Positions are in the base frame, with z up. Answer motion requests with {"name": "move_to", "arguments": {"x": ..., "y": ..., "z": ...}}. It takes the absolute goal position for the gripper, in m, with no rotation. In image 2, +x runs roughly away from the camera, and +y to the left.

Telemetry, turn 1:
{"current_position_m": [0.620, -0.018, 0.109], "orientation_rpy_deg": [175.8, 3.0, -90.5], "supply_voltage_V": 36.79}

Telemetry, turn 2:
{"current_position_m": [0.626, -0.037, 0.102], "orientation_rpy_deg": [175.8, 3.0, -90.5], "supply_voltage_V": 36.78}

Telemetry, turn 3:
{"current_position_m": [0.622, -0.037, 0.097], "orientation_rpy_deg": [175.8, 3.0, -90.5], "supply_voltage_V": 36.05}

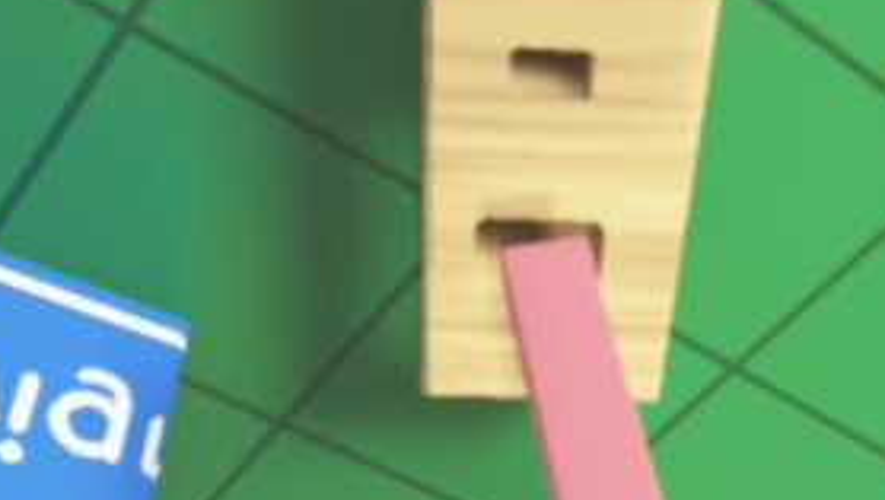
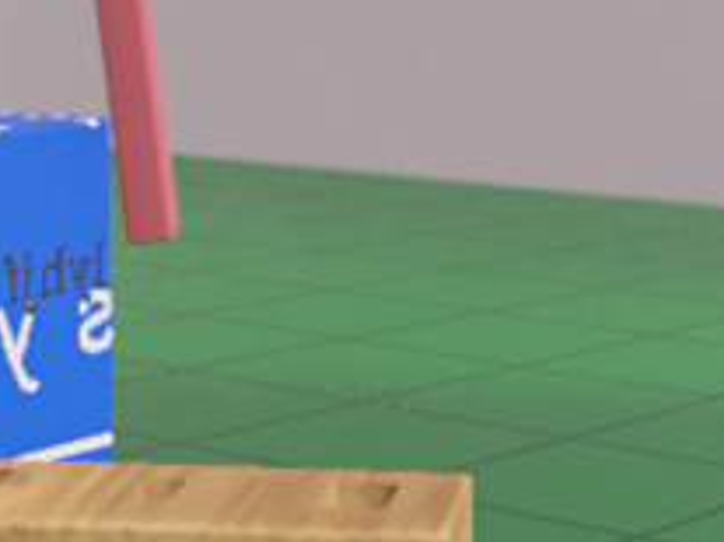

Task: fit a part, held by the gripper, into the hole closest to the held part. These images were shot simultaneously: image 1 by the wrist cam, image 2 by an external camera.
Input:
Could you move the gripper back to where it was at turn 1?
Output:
{"name": "move_to", "arguments": {"x": 0.620, "y": -0.018, "z": 0.109}}
